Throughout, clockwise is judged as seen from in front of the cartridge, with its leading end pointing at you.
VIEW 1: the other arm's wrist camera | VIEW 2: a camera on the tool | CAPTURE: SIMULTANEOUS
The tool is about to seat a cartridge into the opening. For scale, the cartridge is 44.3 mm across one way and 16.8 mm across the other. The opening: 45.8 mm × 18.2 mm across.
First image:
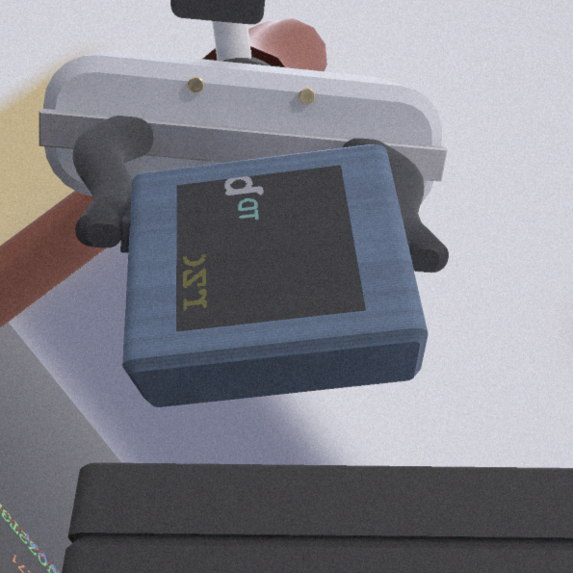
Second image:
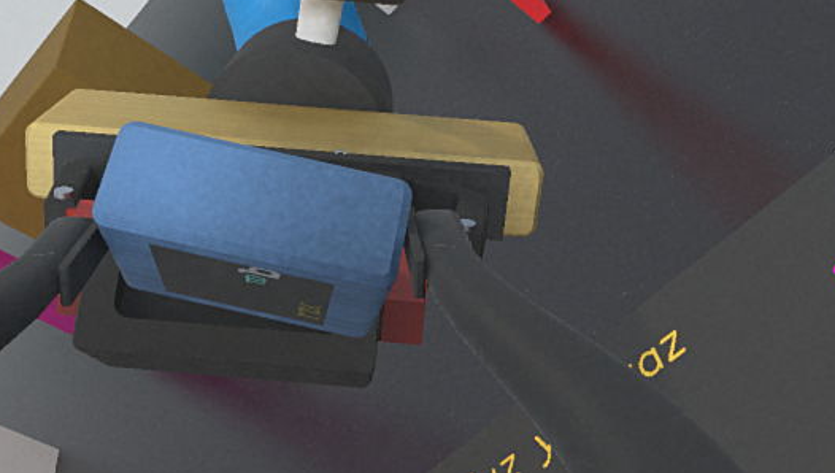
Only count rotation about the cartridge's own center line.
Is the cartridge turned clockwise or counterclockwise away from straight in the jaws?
Counterclockwise
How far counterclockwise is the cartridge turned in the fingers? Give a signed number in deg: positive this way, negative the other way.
12.8
